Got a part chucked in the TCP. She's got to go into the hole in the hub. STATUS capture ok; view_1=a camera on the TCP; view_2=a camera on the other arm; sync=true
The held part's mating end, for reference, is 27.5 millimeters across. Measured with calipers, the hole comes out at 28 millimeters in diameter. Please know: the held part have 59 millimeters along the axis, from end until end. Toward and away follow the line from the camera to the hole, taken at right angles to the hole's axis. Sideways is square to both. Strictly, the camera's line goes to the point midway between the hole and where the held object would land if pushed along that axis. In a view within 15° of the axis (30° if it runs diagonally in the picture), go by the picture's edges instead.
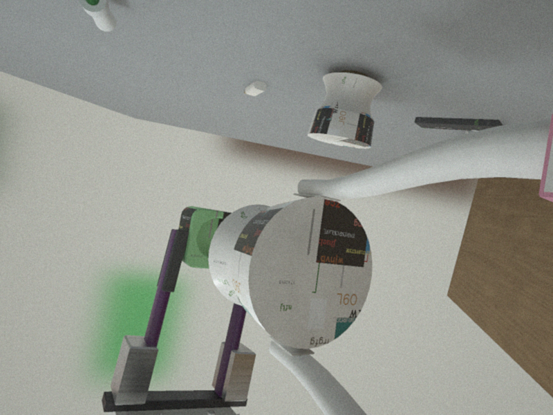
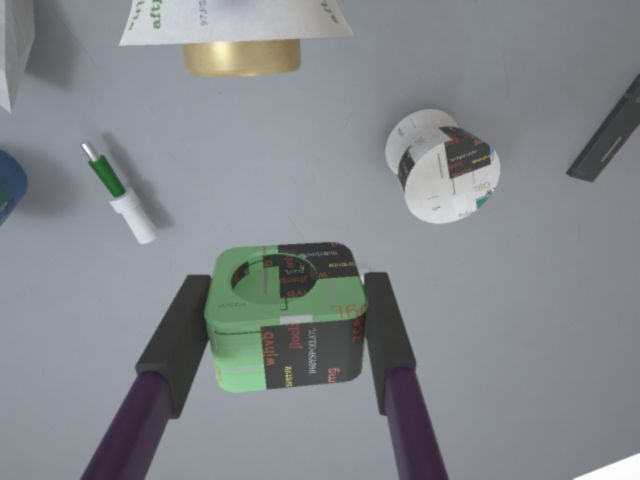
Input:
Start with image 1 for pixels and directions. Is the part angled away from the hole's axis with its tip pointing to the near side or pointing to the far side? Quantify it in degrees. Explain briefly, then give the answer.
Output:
Tip at (252, 253)
50 mm back along its center line: (304, 268)
If it were straight, that would be at (307, 275)
The difference has a component of 4.6 px to the near side
At about 1.94 px/mm, that's 4.6 / 1.94 = 2.4 mm
Its rear end leans asin(2.4 / 50) = 3° that way, so its tip points to the far side
Answer: 3 degrees to the far side
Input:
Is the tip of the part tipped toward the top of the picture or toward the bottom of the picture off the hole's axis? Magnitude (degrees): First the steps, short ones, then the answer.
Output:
Tip at (252, 253)
50 mm back along its center line: (304, 268)
If it were straight, that would be at (307, 275)
The difference has a component of 5.4 px toward the top of the picture
At about 2.47 px/mm, that's 5.4 / 2.47 = 2.2 mm
Its rear end leans asin(2.2 / 50) = 3° that way, so its tip points toward the bottom of the picture
Answer: 3 degrees down
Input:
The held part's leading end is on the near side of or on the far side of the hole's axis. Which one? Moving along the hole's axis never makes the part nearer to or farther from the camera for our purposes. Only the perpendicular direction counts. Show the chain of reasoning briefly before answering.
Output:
Image 1: tip at (252, 253), hole at (217, 238)
Image 2: tip at (245, 71), hole at (274, 274)
Let g be the gap along the axis, d the offset away from image 1's camera, and s the offset downward in image 1
s ≈ 1.1 mm
In image 1 it looks 20.4 mm out along the axis: 0.38 g + 0.92 d - 0.01 s = 20.4
In image 2 it looks 49.7 mm out along the axis: 0.81 g - 0.15 d - 0.57 s = 49.7
Solving: g = 61.5 mm, d = -3.2 mm
Answer: Near side
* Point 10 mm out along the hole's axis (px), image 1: (222, 240)
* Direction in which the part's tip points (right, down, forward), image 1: [-0.49, 0.00, 0.87]
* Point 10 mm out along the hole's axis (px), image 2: (272, 248)
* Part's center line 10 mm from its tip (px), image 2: (240, 25)
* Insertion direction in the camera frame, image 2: [-0.01, 0.87, 0.50]
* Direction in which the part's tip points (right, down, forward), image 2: [0.04, 0.89, 0.45]
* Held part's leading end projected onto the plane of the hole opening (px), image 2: (263, 275)
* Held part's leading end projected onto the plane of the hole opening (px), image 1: (212, 237)
